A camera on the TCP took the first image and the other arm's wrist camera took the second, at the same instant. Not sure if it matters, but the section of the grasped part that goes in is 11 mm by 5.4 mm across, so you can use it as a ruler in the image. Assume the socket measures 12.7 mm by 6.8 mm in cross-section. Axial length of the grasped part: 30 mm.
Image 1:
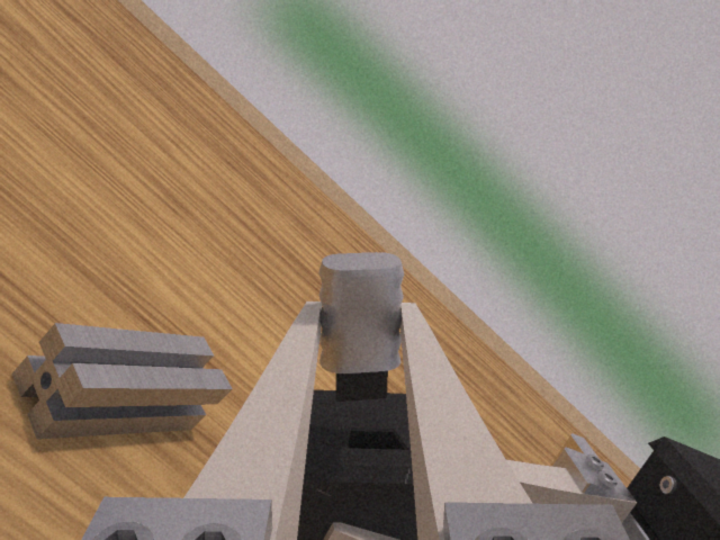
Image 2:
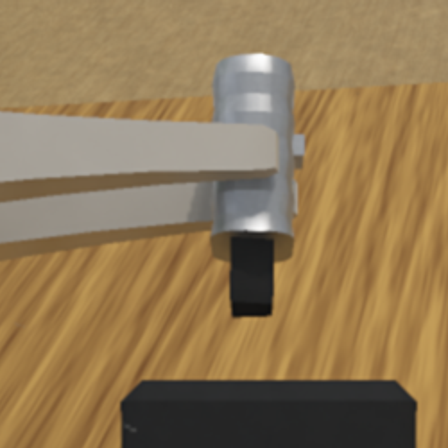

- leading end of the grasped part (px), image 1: (359, 393)
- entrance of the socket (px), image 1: (374, 438)
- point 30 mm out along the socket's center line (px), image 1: (394, 312)
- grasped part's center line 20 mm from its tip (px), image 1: (360, 308)
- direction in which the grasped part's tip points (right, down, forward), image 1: [-0.01, 0.94, 0.35]
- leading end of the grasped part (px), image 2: (251, 310)
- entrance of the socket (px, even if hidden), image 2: (229, 381)
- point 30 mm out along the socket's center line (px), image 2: (229, 139)
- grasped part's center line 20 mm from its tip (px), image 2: (253, 157)
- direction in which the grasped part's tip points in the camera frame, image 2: [-0.01, 1.00, -0.09]
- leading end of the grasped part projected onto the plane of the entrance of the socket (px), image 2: (251, 382)
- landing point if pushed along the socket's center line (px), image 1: (354, 430)
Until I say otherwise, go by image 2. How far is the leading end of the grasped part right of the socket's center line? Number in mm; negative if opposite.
+3
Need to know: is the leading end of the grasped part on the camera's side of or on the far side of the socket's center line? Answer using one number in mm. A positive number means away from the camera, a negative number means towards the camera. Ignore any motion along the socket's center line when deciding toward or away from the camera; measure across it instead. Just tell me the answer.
+4
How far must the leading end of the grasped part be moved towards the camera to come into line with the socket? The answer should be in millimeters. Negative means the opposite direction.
+4
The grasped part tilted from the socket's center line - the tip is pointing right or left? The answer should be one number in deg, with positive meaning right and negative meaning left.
-1
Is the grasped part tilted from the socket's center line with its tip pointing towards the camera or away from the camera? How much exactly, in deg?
7 degrees towards
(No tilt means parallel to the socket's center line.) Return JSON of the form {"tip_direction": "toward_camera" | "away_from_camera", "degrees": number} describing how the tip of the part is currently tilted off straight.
{"tip_direction": "toward_camera", "degrees": 7}
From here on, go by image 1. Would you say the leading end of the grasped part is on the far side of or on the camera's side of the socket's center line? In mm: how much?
2 mm to the far side
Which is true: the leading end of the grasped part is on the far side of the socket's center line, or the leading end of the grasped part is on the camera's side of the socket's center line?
far side
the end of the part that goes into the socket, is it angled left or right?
right
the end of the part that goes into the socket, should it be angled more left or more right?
left
